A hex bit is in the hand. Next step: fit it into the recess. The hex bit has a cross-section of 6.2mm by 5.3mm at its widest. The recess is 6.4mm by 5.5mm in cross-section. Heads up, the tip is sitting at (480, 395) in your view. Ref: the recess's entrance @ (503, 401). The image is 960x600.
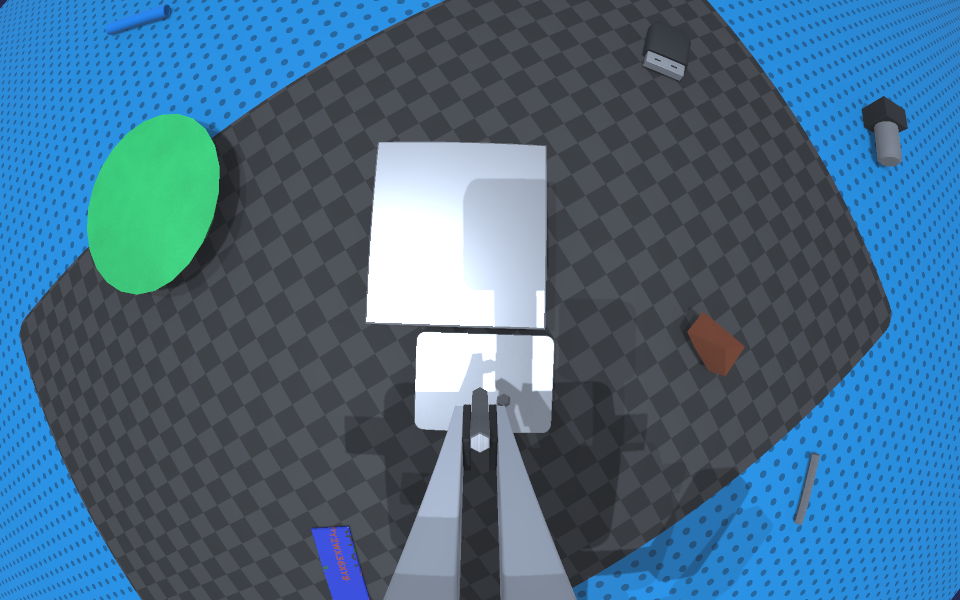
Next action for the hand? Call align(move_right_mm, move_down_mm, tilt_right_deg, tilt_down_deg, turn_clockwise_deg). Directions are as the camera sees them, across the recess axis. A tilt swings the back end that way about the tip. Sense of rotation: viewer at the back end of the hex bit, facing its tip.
align(10.9, 8.8, 0, -8, 2)
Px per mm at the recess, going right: 2.2
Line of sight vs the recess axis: 10°
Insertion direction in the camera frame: [-0.01, 0.06, 1.00]
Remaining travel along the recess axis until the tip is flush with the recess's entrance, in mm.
Unclear when looking along the axis: probably 38 to 59 mm. A side view would help.
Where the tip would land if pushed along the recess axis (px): (479, 381)
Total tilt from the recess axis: 8°
